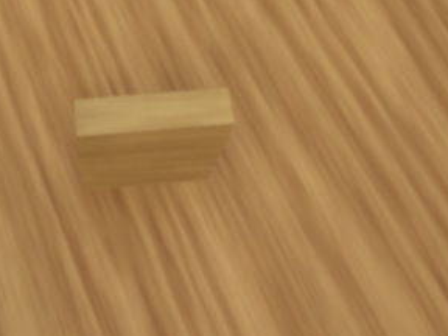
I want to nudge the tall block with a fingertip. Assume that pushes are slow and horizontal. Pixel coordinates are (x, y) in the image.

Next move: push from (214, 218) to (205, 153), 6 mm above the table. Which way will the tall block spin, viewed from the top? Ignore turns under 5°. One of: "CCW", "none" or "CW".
CCW
